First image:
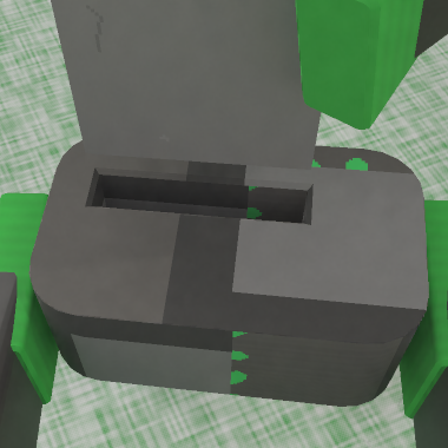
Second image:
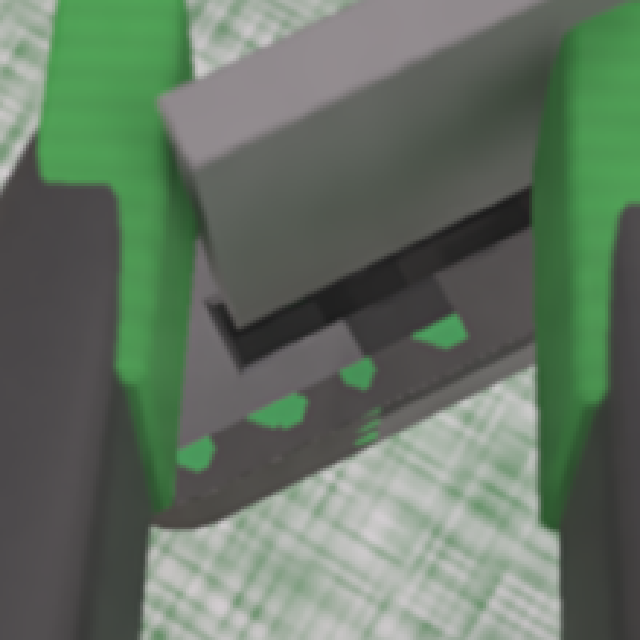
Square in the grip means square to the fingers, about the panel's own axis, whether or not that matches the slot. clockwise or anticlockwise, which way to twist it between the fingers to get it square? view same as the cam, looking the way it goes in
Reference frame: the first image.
clockwise
